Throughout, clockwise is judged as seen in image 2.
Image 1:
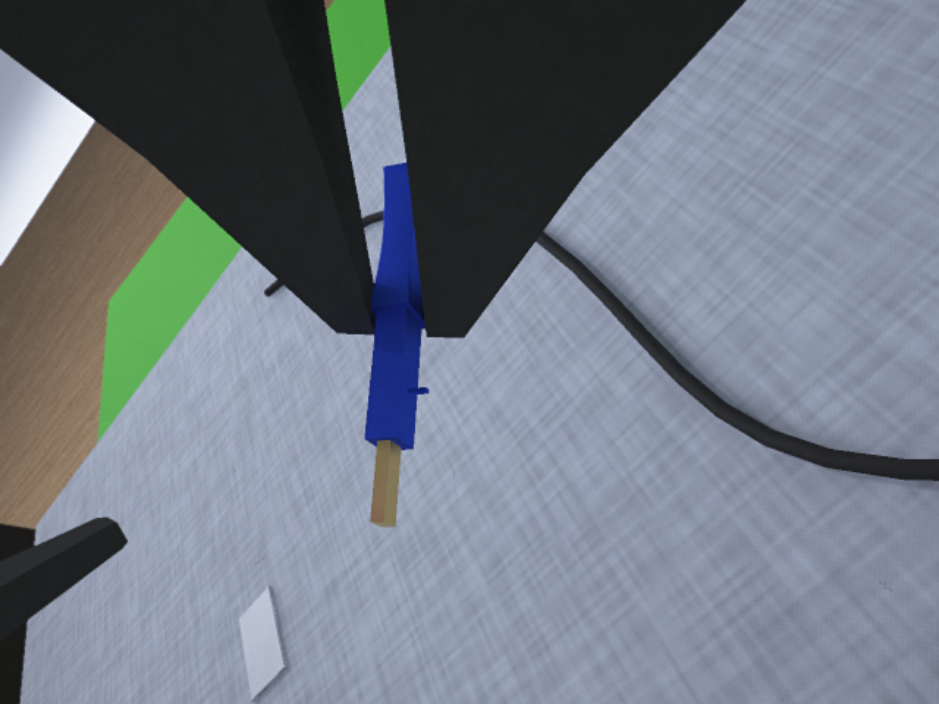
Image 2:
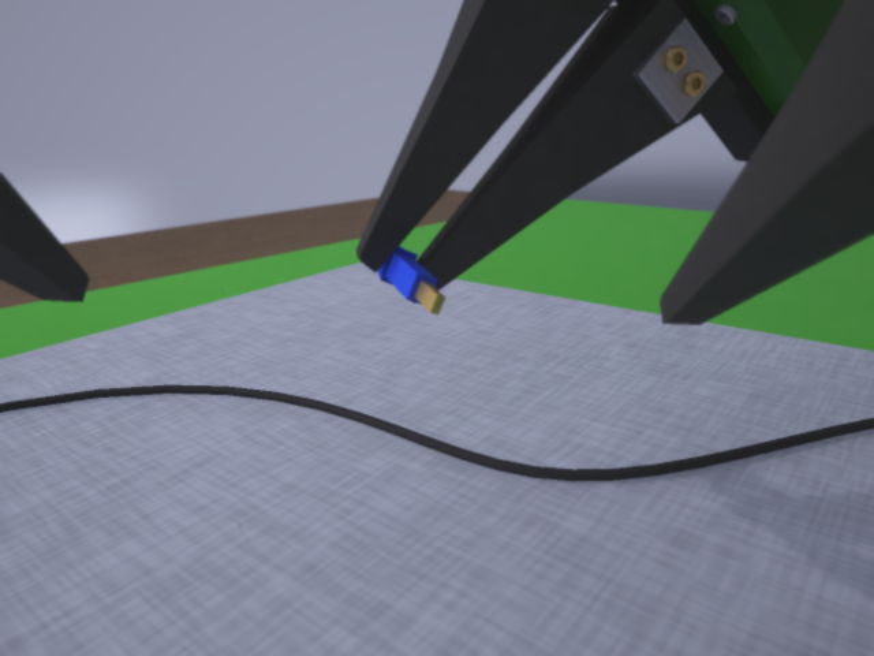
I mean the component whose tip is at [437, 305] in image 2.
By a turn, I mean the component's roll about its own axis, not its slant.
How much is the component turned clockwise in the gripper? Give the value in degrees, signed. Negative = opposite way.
-18
